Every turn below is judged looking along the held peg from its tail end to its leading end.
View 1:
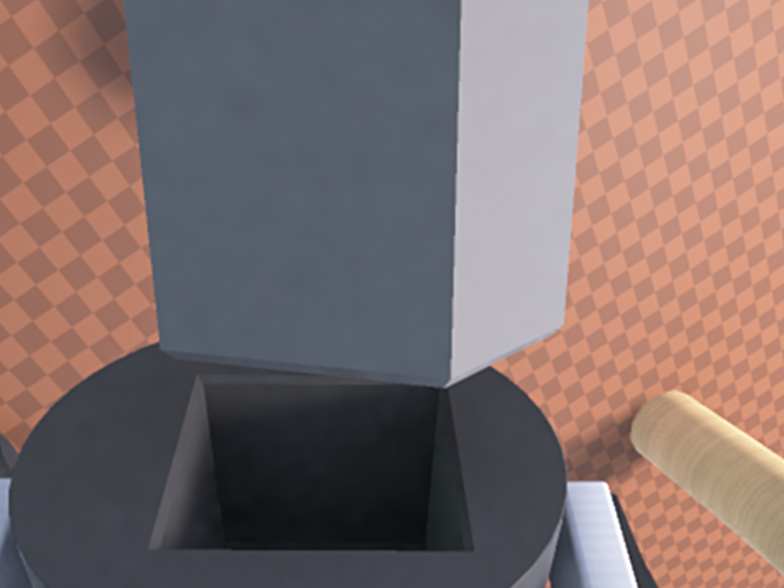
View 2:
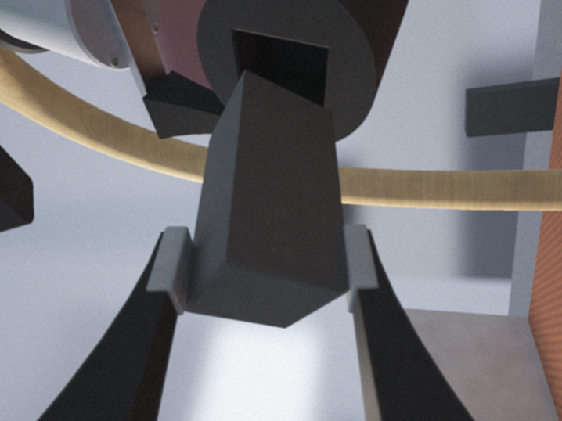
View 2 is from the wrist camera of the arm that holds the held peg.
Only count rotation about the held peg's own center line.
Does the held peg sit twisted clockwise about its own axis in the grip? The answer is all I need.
yes
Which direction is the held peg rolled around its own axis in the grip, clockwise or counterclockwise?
clockwise
